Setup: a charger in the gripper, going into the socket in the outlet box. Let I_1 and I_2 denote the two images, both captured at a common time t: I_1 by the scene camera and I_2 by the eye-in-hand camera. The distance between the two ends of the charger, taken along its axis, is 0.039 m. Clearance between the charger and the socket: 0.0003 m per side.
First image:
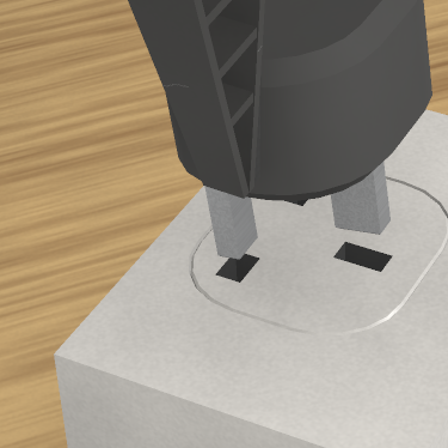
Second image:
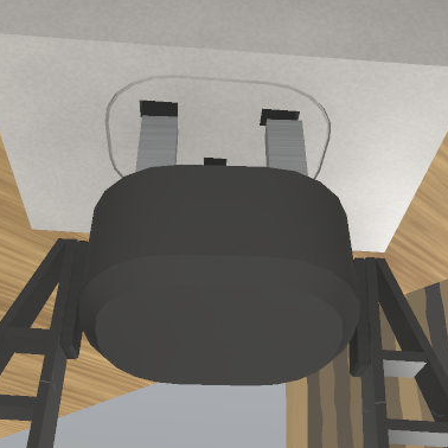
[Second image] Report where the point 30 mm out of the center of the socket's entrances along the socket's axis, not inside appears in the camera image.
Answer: (208, 284)
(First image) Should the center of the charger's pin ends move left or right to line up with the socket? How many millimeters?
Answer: 0.0 mm
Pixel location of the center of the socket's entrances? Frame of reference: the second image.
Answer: (216, 147)
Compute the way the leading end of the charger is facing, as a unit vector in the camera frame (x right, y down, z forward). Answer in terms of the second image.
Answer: [0.01, -0.77, 0.63]
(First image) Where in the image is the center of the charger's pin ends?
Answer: (321, 220)
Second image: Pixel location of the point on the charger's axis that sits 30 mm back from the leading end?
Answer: (219, 292)
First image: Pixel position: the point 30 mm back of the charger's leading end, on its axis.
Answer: (296, 51)
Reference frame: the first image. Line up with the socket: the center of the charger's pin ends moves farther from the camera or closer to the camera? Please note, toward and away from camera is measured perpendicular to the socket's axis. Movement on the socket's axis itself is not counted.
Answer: Closer
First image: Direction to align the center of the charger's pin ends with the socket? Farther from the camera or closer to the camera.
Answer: Closer
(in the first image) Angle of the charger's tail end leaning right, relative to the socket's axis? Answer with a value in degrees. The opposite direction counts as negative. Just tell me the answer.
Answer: -7
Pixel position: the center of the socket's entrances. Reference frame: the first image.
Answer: (321, 243)
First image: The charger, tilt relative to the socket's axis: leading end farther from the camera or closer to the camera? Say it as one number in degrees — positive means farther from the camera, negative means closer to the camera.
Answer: -5
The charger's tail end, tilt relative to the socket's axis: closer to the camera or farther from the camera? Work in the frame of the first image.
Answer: Farther
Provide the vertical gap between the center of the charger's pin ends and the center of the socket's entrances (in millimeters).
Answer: 4.1 mm
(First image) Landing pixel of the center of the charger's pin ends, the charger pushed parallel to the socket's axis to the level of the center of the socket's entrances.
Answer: (321, 240)
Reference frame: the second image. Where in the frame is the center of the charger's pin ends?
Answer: (220, 163)
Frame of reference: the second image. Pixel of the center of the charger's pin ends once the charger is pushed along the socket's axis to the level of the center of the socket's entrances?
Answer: (221, 146)
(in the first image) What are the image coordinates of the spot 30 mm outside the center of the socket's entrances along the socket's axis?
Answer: (319, 86)
